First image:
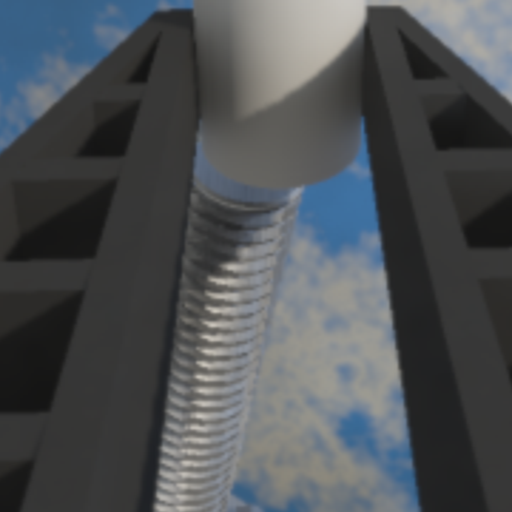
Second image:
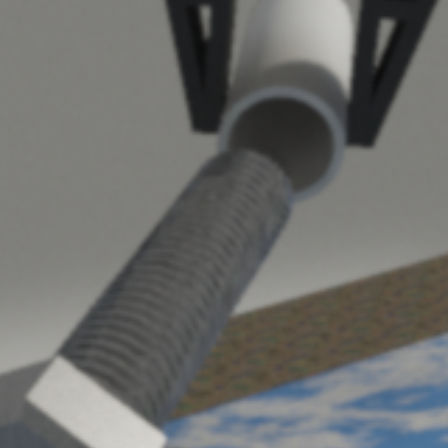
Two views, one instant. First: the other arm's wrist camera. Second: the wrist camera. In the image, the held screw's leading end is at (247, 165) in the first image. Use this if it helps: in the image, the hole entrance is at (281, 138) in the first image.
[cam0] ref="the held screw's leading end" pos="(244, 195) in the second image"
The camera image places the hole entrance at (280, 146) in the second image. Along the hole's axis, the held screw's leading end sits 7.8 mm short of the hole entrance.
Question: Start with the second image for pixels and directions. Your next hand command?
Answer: Swing the held screw's back end 11° right, pivoting on its tip. Move the held screw 4 mm right and 6 mm closer to the camera. Then guide it straight in.
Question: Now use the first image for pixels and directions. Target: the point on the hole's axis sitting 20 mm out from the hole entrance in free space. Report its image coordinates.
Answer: (283, 264)
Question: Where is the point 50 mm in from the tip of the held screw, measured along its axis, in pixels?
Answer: (193, 426)
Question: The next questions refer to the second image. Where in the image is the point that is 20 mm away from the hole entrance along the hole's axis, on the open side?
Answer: (272, 199)
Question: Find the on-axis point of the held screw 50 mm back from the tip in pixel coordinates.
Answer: (136, 350)
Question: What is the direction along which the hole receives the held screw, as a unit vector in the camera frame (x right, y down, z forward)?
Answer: [0.20, -0.48, 0.85]
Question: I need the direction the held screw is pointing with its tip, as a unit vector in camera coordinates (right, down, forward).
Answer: [0.38, -0.46, 0.80]
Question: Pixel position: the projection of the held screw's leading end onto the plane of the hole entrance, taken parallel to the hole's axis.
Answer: (248, 175)
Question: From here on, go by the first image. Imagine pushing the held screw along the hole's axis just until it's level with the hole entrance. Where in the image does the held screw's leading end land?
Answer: (245, 115)
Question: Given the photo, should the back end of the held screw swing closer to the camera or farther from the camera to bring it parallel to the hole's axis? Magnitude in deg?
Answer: closer, 1°
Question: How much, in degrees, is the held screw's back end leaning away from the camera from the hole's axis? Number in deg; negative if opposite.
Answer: 1
